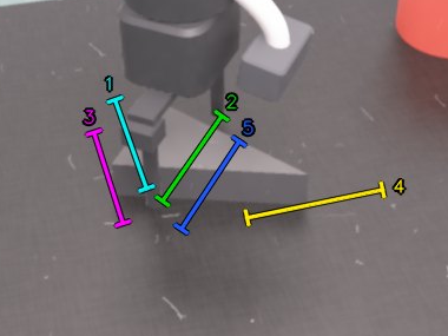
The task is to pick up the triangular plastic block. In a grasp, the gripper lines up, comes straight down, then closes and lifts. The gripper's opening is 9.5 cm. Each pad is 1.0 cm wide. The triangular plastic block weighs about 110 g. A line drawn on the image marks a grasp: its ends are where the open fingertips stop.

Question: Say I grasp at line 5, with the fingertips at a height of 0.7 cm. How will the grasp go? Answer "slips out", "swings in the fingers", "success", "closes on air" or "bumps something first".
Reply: success
